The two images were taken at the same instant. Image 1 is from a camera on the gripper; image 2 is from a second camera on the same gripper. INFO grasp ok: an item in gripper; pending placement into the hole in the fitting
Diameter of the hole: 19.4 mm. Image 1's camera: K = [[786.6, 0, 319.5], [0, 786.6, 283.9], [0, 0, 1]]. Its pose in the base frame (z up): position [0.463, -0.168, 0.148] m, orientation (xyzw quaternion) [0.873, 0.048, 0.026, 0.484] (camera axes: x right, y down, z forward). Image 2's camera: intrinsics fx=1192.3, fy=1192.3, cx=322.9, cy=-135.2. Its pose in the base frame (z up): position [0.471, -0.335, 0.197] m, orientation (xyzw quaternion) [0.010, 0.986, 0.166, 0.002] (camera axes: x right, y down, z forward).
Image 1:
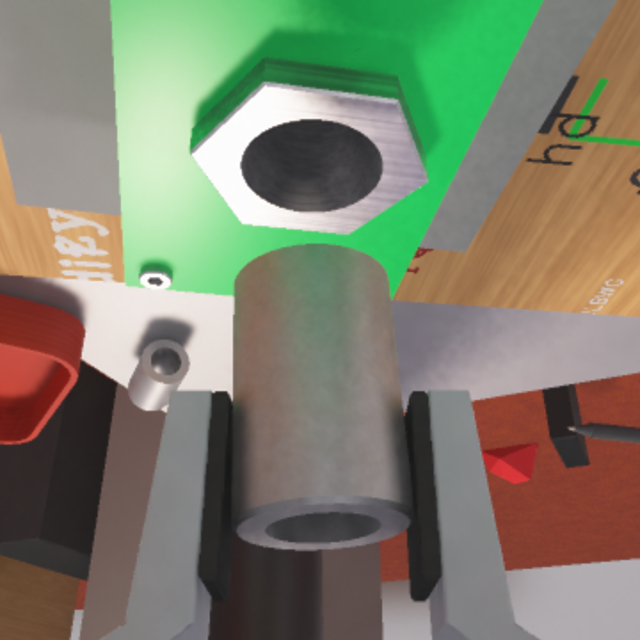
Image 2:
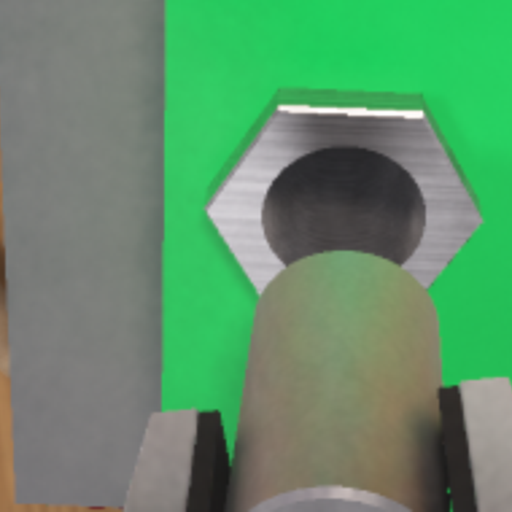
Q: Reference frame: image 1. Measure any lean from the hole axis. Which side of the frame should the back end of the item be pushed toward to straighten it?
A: Left

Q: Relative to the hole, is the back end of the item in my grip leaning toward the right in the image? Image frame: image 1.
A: Yes

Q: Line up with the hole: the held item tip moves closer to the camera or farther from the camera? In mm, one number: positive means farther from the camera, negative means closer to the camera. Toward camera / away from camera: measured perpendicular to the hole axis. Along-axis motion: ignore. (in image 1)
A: 0

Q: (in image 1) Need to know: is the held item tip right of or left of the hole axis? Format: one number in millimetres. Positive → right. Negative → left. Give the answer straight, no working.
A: 0

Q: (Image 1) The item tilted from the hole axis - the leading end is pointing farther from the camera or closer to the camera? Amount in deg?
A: 0°
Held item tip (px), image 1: (311, 287)
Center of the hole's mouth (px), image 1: (311, 169)
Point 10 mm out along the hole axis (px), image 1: (311, 229)
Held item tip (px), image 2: (346, 328)
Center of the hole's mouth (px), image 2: (343, 217)
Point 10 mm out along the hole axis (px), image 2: (345, 273)
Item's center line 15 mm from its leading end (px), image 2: (340, 443)
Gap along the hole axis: 19 mm
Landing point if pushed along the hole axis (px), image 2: (343, 217)
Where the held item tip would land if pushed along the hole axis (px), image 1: (312, 169)

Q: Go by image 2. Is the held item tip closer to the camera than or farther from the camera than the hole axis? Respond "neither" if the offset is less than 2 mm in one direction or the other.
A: neither

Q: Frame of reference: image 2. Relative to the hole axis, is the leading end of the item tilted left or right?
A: Right

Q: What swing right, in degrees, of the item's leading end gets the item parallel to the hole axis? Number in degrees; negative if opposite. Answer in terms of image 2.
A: -3
